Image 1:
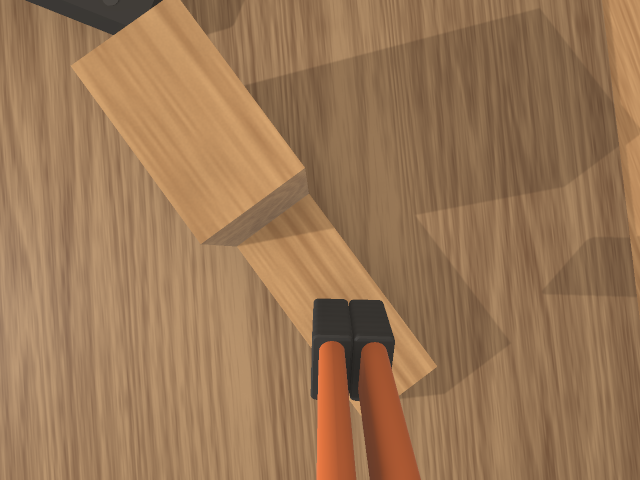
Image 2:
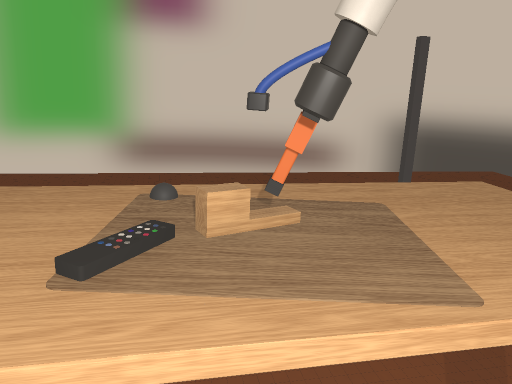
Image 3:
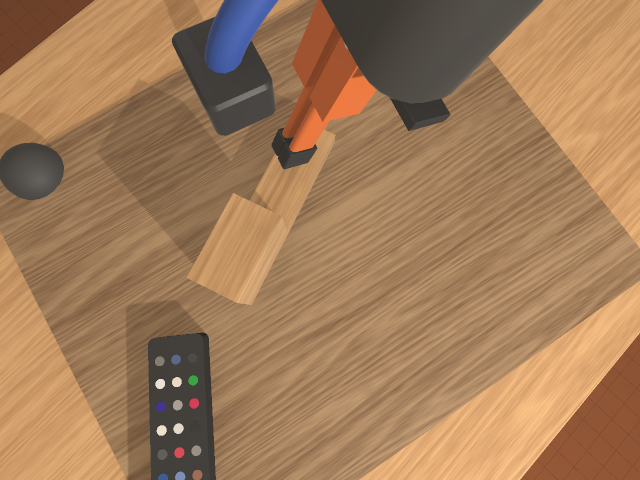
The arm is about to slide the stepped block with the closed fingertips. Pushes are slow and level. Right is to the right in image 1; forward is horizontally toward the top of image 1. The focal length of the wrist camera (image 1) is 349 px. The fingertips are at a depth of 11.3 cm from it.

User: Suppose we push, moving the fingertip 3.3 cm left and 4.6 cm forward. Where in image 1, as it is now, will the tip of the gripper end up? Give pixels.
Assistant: (245, 186)

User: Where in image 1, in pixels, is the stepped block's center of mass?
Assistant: (253, 195)

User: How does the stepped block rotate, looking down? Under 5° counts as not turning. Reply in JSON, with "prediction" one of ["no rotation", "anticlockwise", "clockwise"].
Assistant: {"prediction": "no rotation"}

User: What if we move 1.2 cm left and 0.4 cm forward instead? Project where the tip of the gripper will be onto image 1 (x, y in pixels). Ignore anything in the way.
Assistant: (308, 315)

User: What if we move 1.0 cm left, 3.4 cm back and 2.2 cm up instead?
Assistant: (313, 479)
